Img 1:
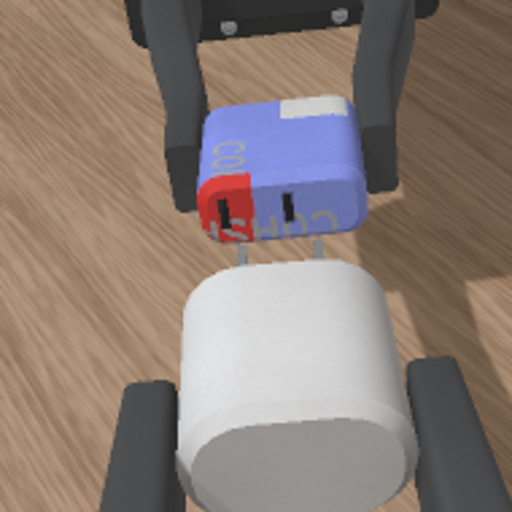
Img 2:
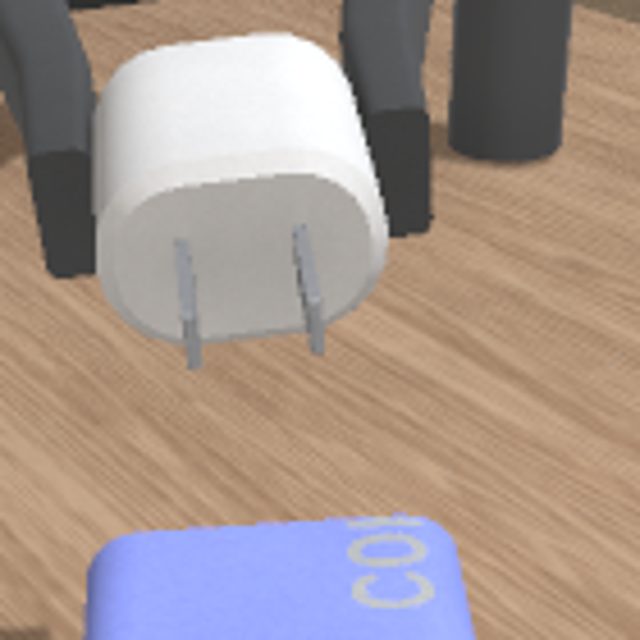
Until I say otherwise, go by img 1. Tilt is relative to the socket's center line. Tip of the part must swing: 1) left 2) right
2

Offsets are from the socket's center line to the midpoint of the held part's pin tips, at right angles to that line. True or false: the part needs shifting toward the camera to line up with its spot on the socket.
False

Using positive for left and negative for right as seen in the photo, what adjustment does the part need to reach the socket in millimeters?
+4.5 mm

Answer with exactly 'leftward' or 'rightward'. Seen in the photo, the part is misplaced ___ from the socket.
rightward
